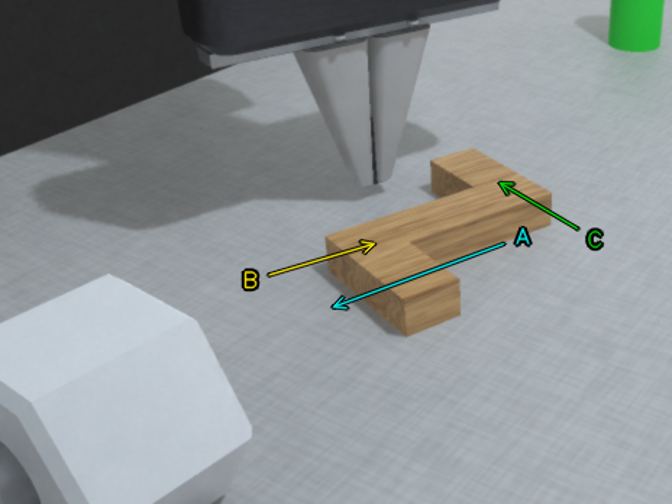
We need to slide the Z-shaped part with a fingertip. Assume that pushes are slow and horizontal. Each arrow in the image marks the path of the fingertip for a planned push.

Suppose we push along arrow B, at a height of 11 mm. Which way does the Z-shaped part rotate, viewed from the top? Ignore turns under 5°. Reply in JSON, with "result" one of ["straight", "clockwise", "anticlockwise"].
{"result": "straight"}
